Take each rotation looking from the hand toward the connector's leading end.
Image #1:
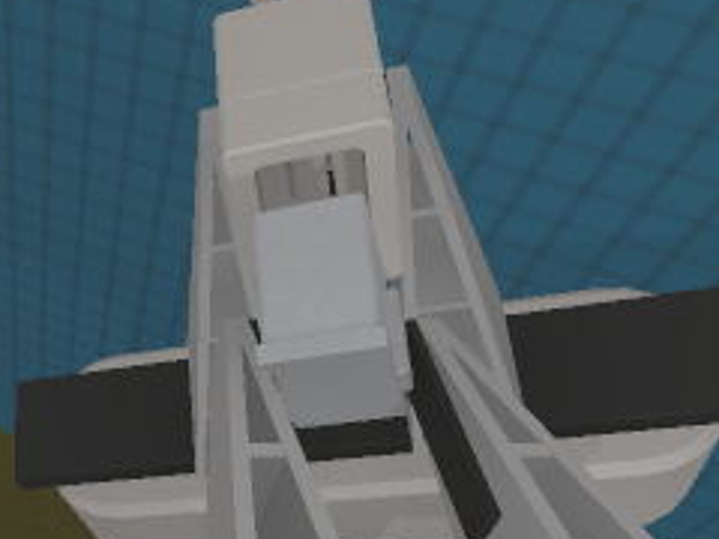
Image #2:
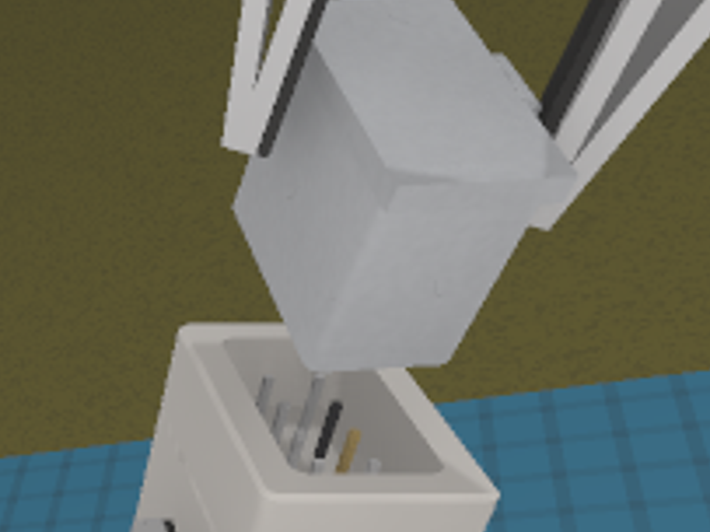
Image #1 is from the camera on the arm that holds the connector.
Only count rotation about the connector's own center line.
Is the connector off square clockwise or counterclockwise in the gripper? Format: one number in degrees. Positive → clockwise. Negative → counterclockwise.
-28
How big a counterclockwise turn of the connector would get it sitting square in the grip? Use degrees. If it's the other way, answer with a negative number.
-28
